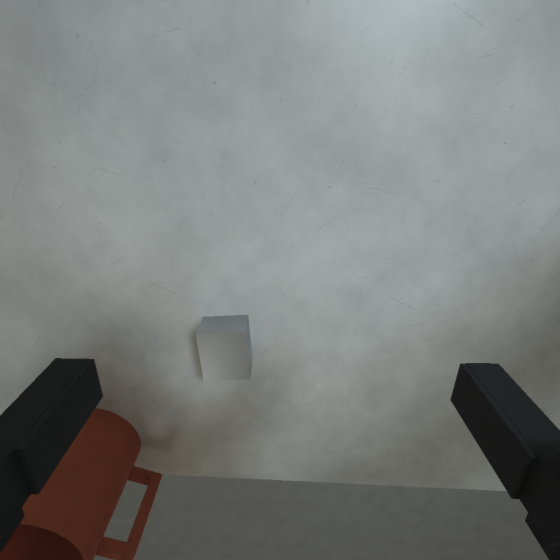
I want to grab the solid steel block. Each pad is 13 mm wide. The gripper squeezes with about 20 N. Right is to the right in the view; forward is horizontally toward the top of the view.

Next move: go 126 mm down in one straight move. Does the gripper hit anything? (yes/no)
no
